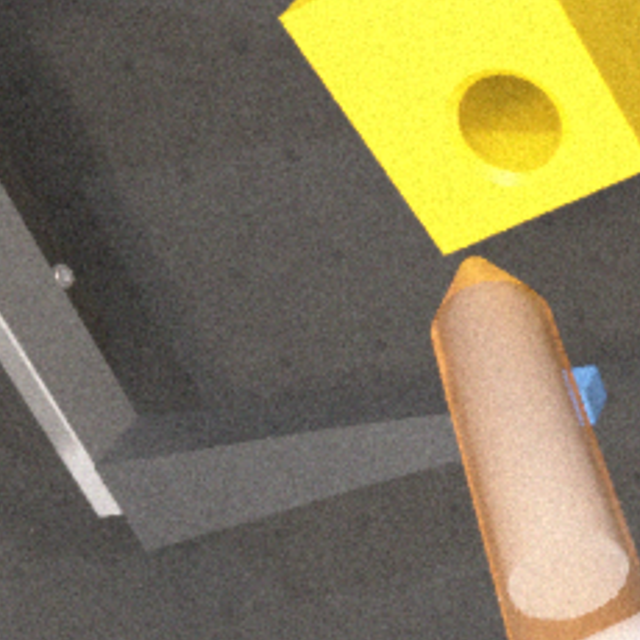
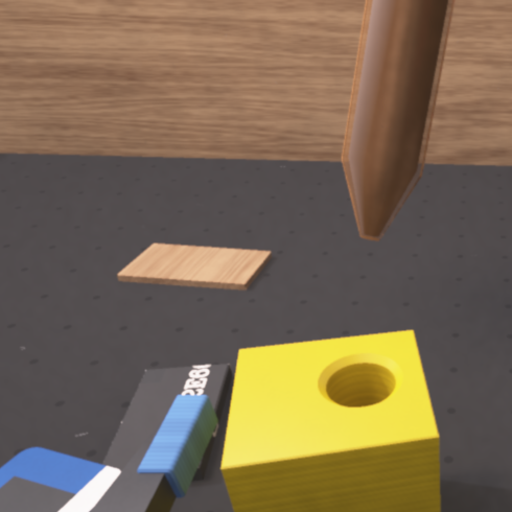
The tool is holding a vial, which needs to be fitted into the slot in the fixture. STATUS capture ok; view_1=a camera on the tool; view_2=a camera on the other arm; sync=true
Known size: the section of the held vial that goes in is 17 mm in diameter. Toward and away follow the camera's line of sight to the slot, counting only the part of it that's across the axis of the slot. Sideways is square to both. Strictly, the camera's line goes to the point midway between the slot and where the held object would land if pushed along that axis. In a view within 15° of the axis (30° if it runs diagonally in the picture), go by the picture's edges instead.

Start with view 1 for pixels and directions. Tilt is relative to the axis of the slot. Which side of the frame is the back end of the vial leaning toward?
Right

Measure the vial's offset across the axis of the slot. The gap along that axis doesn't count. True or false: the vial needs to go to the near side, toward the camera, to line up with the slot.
True

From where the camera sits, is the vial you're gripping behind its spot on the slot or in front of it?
Behind

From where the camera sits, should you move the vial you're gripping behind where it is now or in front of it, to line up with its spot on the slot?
In front

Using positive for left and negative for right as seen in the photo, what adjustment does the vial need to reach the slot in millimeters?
+4 mm

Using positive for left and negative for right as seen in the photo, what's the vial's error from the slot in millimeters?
-4 mm
